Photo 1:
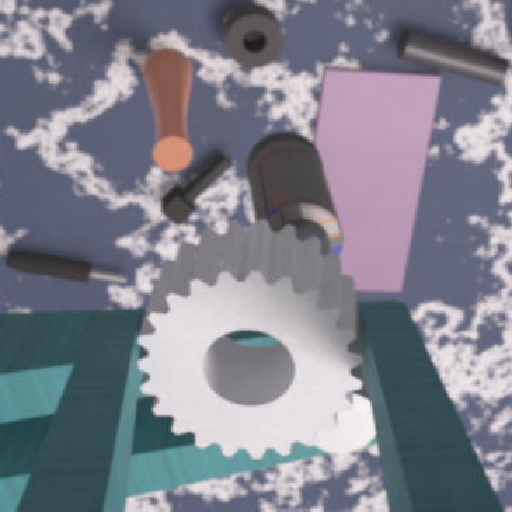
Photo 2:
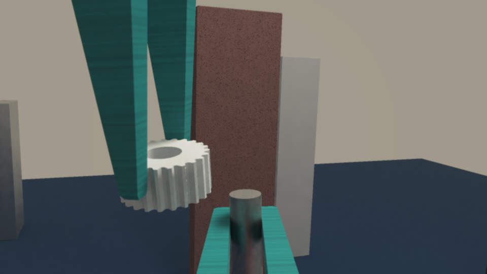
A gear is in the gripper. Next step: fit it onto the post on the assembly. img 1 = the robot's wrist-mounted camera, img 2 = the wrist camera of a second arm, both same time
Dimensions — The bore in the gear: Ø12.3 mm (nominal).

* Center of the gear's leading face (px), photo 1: (255, 311)
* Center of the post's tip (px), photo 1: (342, 423)
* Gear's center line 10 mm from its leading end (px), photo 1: (250, 352)
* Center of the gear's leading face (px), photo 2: (166, 190)
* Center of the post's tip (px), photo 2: (245, 193)
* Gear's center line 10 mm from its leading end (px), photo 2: (164, 162)
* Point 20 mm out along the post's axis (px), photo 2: (244, 138)
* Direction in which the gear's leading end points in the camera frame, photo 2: [0.03, 0.96, 0.29]
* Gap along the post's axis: 4 mm
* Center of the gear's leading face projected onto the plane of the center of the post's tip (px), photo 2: (167, 202)
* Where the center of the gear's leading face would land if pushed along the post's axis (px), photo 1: (253, 296)
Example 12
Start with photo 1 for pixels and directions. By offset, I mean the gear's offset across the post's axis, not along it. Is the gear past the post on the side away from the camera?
No
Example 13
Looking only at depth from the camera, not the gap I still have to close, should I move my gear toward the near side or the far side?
Toward the far side.
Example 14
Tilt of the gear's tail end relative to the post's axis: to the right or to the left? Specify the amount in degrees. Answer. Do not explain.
Left, 8°
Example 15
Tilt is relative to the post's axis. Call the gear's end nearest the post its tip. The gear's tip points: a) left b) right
b
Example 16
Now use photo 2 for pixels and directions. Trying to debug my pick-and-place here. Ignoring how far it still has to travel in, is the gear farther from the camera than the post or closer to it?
Closer
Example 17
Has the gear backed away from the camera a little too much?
No
